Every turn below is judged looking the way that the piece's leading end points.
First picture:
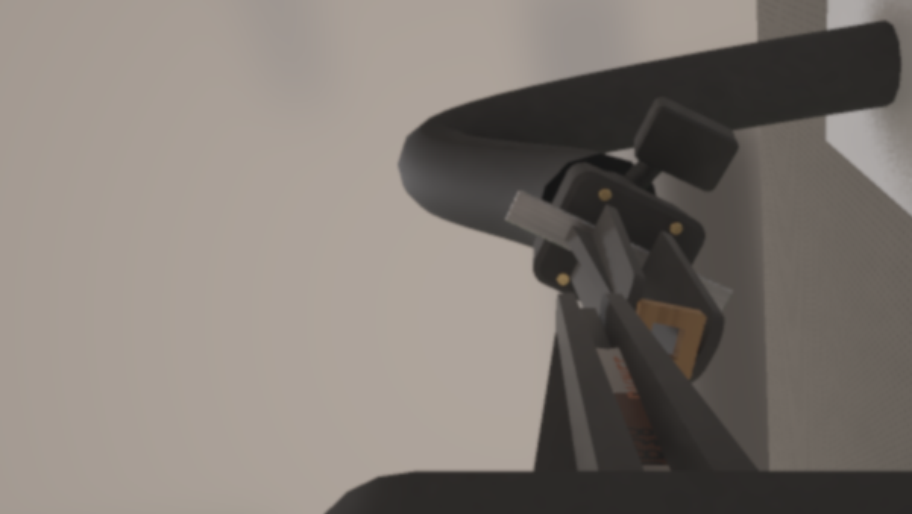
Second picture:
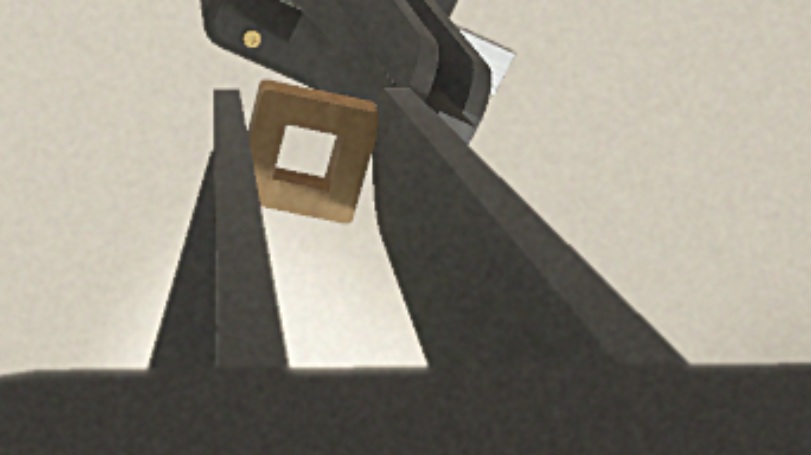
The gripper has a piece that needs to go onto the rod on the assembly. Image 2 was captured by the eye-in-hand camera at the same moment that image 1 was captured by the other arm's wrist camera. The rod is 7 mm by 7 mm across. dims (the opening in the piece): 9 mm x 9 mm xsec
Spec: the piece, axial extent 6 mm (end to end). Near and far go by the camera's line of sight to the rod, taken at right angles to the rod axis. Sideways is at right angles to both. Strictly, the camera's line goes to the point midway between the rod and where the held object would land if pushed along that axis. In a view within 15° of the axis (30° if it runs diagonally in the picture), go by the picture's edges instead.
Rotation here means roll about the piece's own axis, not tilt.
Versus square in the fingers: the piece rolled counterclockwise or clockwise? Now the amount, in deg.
Clockwise, 13.4°
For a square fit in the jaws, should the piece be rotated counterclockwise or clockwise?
Counterclockwise
